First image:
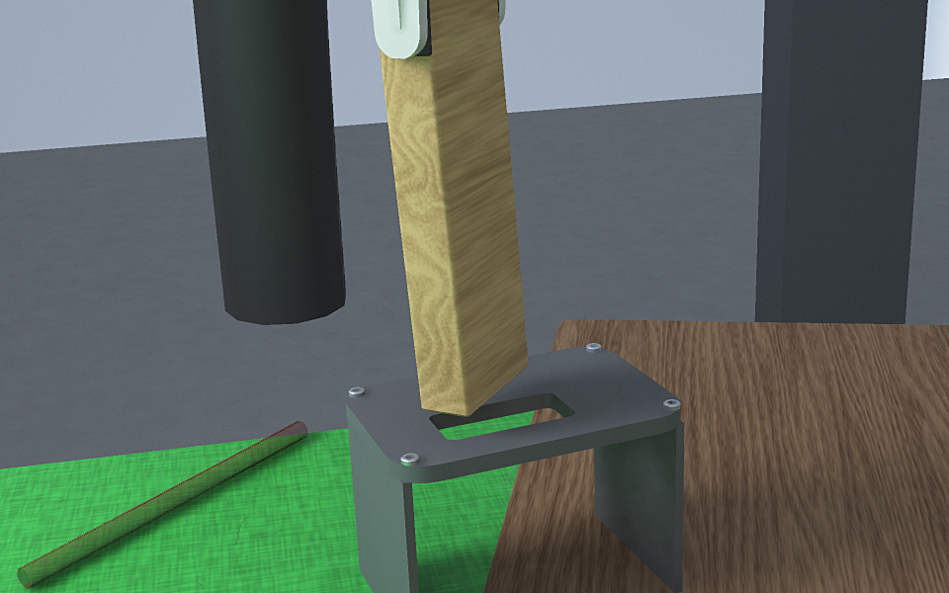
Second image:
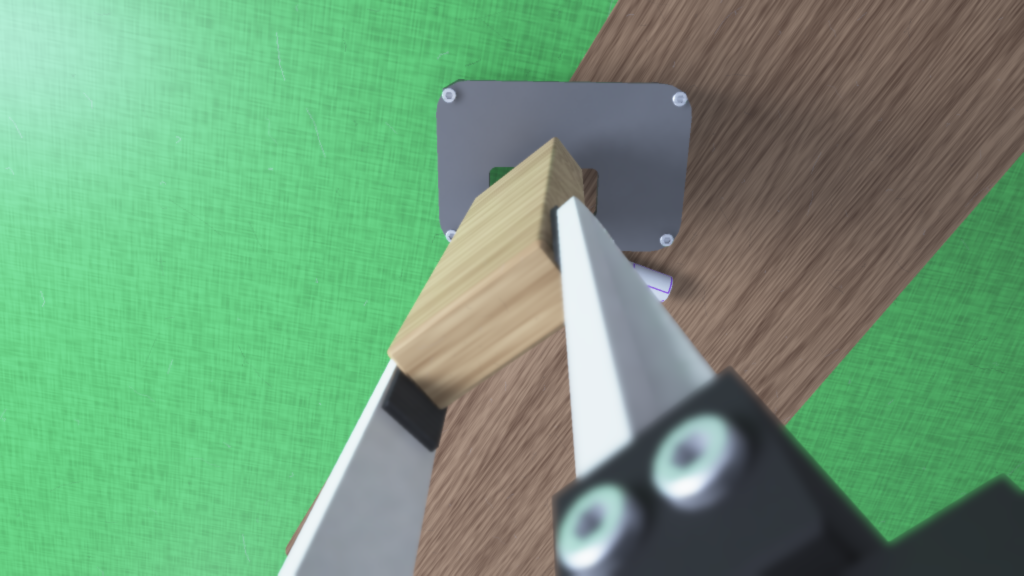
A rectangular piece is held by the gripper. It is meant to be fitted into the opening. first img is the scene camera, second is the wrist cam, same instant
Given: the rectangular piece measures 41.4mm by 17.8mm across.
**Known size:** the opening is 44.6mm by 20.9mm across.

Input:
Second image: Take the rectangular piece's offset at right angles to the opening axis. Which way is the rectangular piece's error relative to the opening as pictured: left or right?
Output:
Left
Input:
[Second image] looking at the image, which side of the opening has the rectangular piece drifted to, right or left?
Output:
left
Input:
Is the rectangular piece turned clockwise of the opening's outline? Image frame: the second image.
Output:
No.
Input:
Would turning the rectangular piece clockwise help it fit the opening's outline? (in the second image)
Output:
Yes.
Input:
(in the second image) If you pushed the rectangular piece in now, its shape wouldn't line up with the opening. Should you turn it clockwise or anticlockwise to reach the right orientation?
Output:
Turn it clockwise.
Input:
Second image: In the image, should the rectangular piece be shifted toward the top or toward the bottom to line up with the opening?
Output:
Toward the bottom
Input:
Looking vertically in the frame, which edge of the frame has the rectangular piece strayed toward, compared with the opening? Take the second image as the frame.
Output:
The top edge
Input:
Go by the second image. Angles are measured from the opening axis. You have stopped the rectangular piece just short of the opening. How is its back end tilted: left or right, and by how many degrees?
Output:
Left, 3.2°
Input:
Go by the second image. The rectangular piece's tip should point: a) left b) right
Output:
a
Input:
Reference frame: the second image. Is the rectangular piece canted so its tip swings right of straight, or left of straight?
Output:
Right
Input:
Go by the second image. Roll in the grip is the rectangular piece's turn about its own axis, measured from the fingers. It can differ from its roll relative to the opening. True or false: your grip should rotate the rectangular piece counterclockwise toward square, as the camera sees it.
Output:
True
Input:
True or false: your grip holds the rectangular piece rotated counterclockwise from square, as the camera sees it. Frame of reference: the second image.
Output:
False
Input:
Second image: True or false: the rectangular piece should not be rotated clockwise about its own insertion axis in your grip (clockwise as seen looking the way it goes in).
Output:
True
